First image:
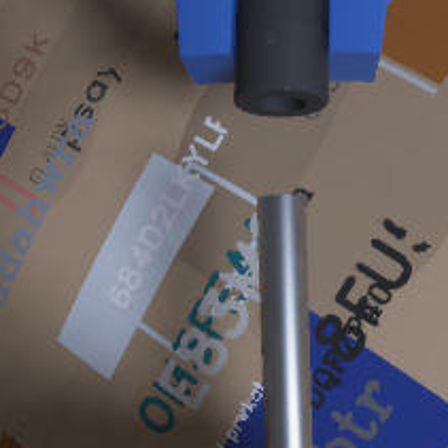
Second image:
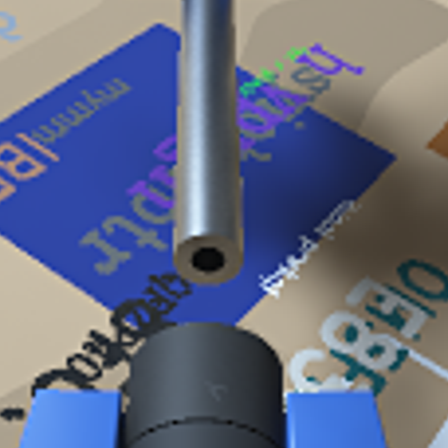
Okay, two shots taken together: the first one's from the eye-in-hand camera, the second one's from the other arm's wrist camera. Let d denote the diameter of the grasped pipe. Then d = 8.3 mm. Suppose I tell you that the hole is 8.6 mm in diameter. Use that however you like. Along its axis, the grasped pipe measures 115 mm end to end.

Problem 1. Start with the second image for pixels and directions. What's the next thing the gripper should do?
It's lined up and straight, so slide it straight in.
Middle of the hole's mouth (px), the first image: (281, 104)
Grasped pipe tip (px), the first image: (281, 197)
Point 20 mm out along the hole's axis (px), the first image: (281, 214)
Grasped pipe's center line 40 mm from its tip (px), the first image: (288, 427)
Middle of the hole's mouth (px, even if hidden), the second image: (206, 370)
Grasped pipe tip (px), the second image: (208, 260)
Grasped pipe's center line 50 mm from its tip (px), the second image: (207, 35)
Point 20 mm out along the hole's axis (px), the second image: (209, 242)
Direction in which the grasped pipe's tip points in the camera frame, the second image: [0.03, 0.60, -0.80]
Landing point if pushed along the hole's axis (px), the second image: (205, 371)
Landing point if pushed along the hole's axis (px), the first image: (281, 104)
